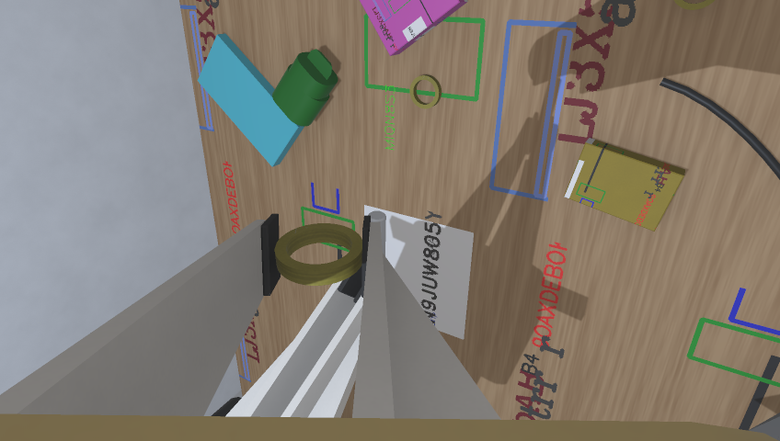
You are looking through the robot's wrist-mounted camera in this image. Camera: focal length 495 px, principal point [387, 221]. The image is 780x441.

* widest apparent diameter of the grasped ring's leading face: 87 px
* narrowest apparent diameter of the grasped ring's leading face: 49 px
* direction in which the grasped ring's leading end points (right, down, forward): [0.00, 0.86, 0.50]
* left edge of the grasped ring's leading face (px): [277, 262]
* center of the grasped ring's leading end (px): [320, 260]
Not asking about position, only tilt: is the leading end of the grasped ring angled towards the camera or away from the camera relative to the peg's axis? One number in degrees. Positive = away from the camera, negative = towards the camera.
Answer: -6
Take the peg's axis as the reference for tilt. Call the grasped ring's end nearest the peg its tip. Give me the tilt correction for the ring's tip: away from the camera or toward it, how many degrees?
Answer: Away from the camera, 6°
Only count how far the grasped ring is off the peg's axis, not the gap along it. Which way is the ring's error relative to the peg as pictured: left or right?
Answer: Left
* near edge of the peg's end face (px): [377, 219]
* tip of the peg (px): [376, 215]
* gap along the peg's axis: 5.0 mm
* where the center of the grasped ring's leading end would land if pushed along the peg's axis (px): [321, 273]
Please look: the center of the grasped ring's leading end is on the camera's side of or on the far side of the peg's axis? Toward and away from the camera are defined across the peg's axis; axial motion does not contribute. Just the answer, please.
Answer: camera's side
